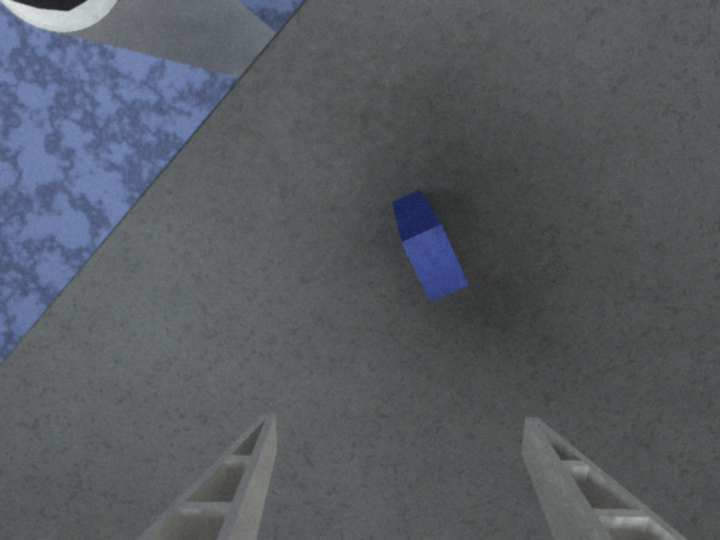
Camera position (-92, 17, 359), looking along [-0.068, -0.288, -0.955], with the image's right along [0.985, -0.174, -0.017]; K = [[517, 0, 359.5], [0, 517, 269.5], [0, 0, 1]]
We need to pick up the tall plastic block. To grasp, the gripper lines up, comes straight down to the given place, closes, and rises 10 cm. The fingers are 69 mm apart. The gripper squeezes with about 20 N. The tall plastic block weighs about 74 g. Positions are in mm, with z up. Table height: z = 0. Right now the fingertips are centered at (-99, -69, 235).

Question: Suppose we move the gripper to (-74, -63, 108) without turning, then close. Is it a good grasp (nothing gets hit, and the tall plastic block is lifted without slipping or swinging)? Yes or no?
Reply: Yes
